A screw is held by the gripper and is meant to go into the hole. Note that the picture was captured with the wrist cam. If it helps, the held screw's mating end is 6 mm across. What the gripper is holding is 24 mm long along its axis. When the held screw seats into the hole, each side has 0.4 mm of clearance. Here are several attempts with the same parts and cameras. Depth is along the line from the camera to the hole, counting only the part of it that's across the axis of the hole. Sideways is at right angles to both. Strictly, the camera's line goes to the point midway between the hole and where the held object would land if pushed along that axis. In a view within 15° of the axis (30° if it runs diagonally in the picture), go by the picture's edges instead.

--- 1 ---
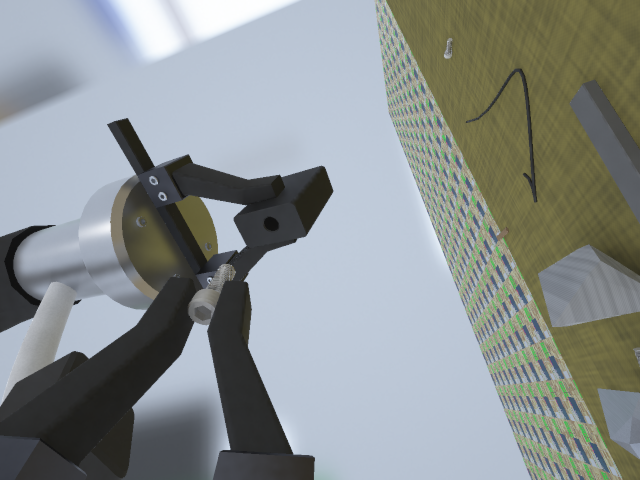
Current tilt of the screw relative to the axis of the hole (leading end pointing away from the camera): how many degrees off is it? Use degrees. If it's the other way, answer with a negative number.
14
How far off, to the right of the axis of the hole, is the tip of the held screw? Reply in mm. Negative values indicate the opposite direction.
-1.2
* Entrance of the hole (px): [270, 224]
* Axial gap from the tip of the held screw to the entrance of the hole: 35.3 mm

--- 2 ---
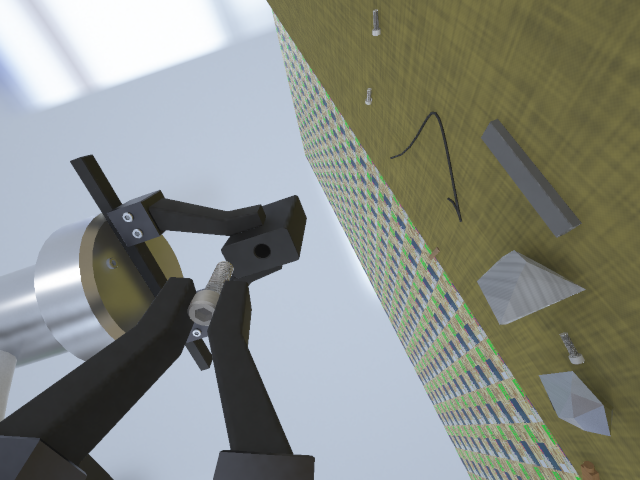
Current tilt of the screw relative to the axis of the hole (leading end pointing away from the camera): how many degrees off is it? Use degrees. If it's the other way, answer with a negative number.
-3
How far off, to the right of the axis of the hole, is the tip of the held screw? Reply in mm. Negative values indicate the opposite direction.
-9.7
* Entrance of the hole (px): [262, 251]
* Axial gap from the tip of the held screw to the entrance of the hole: 29.6 mm

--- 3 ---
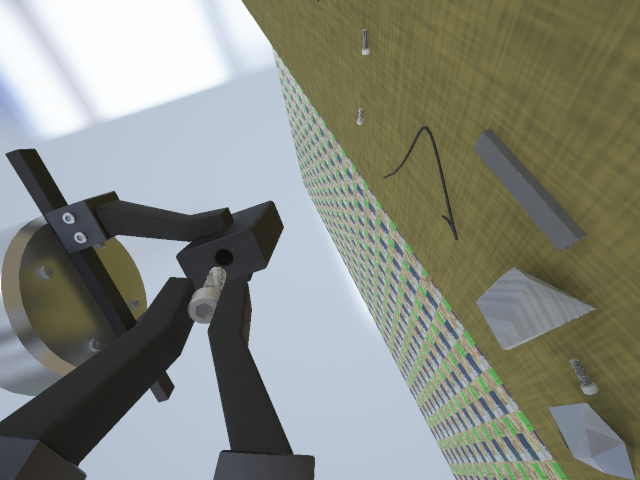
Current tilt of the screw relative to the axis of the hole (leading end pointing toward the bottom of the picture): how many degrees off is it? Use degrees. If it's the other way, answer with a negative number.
-1
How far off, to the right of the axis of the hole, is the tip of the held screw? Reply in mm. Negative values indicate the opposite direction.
0.9
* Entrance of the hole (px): [223, 258]
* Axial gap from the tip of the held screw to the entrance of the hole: 10.5 mm

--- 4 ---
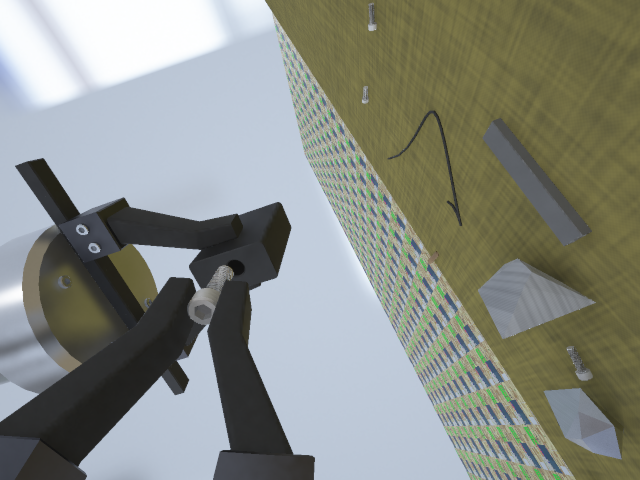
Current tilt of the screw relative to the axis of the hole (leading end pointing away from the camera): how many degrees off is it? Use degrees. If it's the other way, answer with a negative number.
3
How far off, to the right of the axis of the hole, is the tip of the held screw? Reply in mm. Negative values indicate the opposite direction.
-2.4
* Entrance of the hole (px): [235, 268]
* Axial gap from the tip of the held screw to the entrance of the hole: 11.5 mm
